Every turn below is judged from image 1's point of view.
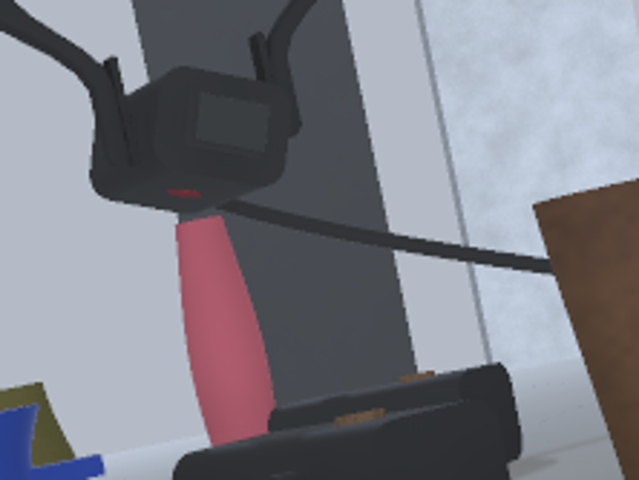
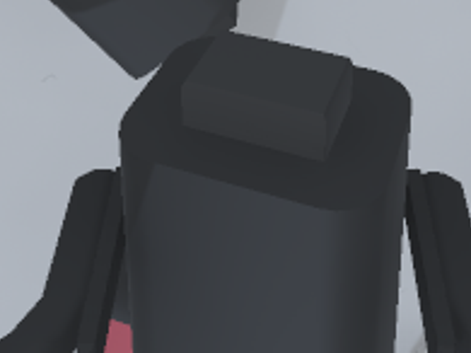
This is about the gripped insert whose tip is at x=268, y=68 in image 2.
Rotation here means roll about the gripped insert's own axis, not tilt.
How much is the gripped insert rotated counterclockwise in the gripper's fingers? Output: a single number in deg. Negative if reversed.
-20
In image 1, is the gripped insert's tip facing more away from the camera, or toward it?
toward
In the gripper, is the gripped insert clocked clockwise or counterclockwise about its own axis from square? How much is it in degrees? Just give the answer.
20° clockwise
